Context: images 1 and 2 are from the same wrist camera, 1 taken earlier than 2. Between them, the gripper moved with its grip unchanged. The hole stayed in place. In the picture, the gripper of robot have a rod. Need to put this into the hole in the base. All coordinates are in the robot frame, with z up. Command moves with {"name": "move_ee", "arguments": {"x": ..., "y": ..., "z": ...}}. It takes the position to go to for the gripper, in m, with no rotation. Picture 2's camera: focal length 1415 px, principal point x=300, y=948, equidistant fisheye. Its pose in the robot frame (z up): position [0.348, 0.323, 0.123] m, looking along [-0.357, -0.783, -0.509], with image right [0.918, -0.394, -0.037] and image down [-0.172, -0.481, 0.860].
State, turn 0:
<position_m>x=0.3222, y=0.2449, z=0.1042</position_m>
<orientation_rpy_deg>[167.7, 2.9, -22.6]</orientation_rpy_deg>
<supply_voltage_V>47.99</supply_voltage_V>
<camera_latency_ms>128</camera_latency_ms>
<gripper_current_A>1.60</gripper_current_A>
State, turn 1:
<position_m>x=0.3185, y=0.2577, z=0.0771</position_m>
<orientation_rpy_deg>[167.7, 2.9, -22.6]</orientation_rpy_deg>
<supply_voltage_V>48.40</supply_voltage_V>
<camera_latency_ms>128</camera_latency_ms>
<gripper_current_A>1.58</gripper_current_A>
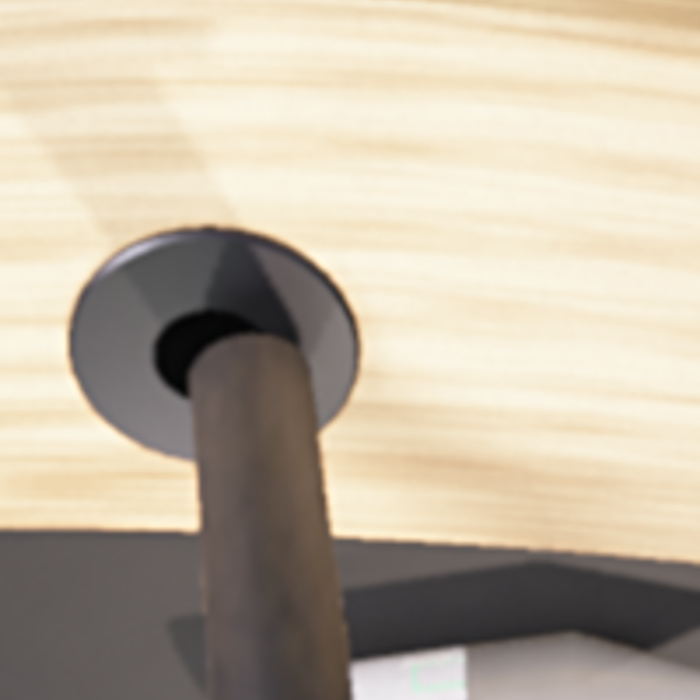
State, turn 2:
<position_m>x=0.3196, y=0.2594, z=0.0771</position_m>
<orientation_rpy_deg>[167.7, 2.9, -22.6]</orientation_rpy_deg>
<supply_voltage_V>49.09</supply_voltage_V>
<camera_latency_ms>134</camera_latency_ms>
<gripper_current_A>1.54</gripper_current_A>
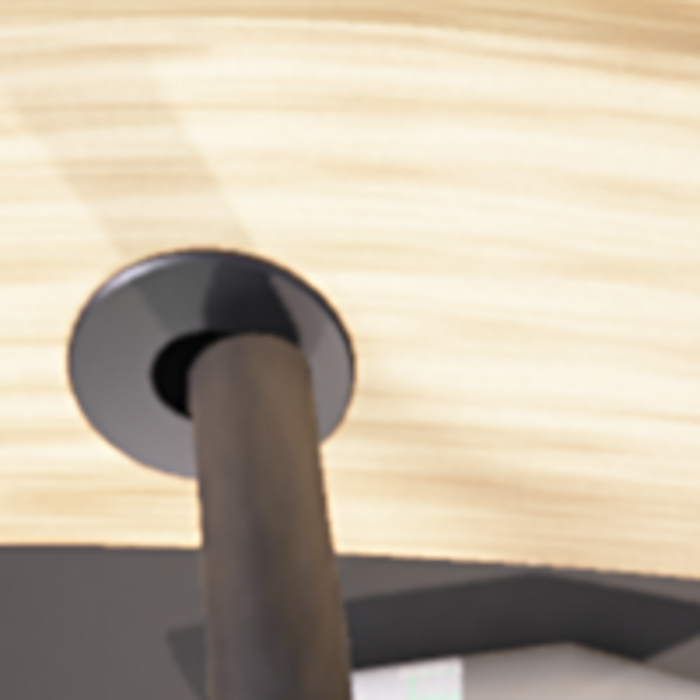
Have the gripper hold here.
{"name": "move_ee", "arguments": {"x": 0.3196, "y": 0.2594, "z": 0.0771}}
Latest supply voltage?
49.09 V
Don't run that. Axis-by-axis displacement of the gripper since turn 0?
x=-0.0026, y=0.0145, z=-0.0271
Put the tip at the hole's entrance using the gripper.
{"name": "move_ee", "arguments": {"x": 0.3155, "y": 0.2588, "z": 0.0740}}
